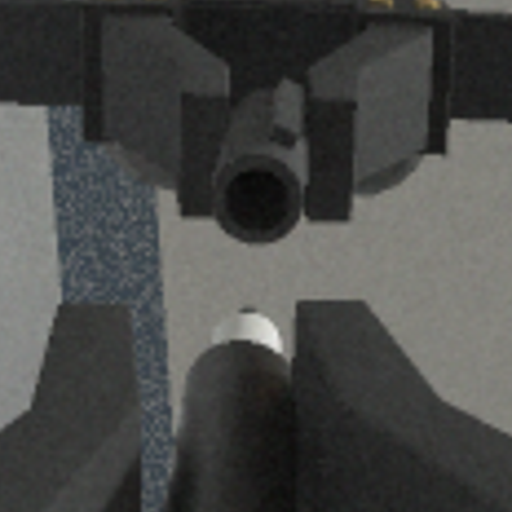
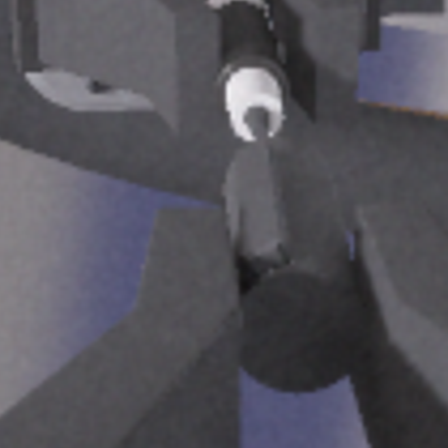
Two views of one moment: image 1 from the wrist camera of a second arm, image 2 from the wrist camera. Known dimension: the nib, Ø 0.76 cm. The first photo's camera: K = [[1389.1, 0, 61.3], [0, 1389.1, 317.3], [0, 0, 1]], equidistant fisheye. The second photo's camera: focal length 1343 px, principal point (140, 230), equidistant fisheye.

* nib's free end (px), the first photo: (248, 316)
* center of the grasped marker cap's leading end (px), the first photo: (256, 200)
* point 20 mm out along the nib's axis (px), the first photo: (253, 251)
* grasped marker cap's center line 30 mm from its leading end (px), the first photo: (267, 136)
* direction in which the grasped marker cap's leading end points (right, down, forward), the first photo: [-0.18, 0.38, -0.91]
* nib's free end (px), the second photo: (261, 134)
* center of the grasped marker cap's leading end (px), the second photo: (278, 186)
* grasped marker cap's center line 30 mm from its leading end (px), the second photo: (296, 309)
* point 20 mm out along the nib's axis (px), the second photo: (272, 191)
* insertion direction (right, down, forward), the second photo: [0.02, -0.39, 0.92]
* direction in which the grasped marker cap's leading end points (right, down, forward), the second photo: [0.04, -0.39, 0.92]
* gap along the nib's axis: 2.80 cm
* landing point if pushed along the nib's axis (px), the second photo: (261, 107)
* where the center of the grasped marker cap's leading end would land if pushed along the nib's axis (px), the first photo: (249, 283)
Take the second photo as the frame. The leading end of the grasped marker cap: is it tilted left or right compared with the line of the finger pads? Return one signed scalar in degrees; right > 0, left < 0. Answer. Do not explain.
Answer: +3
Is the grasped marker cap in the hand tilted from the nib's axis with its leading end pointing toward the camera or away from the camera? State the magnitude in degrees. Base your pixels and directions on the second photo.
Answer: 0°
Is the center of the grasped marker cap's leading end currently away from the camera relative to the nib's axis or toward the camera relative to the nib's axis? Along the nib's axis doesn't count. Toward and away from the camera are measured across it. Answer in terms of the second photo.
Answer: toward
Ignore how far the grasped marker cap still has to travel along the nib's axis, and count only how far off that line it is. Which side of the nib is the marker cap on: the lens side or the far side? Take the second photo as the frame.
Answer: the lens side
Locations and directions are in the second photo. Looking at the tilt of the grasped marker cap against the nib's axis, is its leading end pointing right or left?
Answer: right
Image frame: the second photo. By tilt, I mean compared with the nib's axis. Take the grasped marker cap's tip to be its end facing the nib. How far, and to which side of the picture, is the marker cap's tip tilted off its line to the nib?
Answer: 2° to the right
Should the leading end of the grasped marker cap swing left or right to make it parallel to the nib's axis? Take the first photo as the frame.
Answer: right
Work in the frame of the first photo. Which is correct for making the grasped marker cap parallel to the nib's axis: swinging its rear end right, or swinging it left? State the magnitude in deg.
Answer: left, 2°
